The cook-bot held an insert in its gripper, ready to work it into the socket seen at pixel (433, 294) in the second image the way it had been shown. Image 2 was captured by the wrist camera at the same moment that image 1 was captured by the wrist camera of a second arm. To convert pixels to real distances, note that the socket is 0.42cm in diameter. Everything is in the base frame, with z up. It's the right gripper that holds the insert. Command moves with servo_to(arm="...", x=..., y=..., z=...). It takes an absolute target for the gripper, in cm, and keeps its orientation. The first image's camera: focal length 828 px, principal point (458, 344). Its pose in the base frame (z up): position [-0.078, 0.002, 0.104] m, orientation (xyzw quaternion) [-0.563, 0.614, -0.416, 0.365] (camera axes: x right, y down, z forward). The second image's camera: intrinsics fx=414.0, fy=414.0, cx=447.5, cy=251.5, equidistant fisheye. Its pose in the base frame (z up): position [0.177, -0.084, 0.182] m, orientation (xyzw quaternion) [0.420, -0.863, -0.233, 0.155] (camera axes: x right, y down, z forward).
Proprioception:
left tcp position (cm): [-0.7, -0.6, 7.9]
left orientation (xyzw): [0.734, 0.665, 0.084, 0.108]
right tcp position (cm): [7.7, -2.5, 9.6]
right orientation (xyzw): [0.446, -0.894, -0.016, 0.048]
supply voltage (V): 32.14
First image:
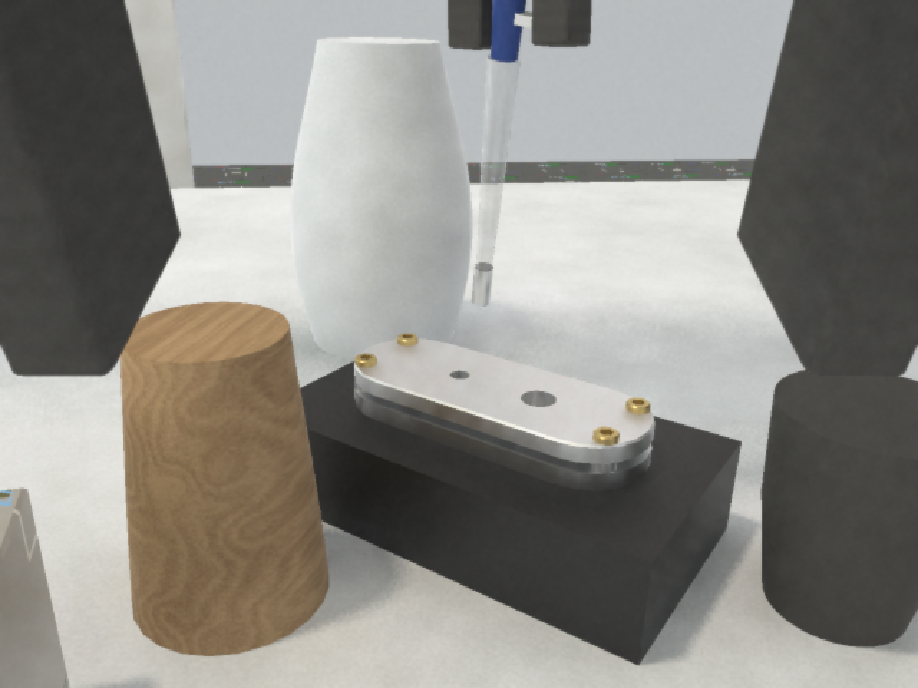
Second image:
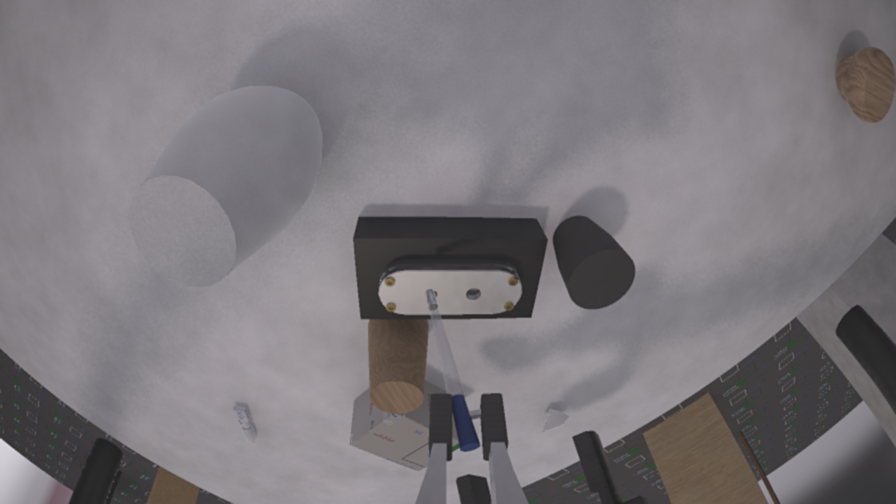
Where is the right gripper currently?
[7.7, -2.5, 9.6]
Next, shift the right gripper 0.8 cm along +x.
servo_to(arm="right", x=8.5, y=-2.5, z=9.6)
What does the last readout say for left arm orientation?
[0.734, 0.665, 0.084, 0.108]
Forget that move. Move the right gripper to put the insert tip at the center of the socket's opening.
servo_to(arm="right", x=6.7, y=-2.0, z=8.3)
